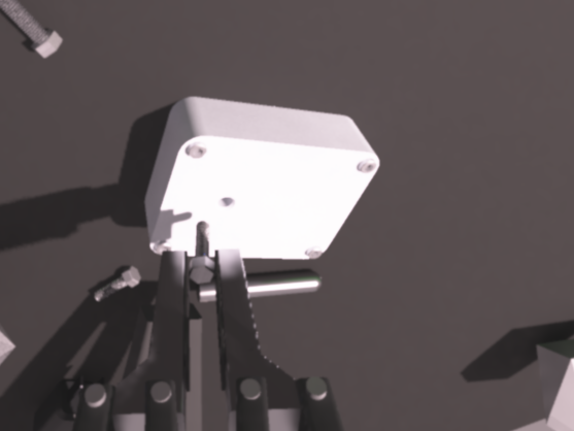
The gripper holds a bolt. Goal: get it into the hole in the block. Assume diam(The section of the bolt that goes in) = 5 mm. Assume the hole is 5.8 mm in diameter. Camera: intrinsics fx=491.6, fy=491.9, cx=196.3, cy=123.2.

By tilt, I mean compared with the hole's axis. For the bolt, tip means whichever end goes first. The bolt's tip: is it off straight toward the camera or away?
Away, by 9°.
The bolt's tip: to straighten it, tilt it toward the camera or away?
Toward, by 9°.
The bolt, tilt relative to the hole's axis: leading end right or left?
right
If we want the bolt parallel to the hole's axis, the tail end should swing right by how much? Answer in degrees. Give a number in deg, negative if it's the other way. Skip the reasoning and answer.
10
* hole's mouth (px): (225, 203)
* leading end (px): (202, 225)
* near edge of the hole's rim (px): (224, 198)
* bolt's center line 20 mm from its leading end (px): (201, 268)
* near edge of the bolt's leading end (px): (201, 219)
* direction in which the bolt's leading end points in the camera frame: [0.03, -0.52, 0.85]
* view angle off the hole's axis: 49 degrees
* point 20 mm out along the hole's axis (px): (238, 248)
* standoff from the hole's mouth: 7 mm
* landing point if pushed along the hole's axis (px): (199, 210)
